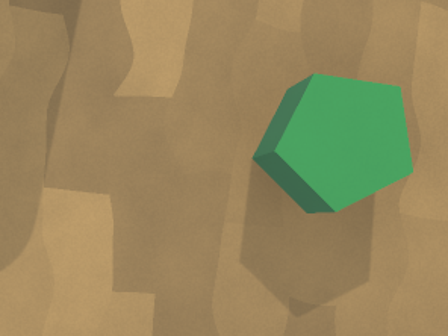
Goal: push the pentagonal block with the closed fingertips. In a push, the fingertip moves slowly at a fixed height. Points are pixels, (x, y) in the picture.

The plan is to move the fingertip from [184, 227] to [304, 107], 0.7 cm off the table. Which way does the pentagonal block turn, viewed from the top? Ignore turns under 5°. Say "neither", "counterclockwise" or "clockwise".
clockwise
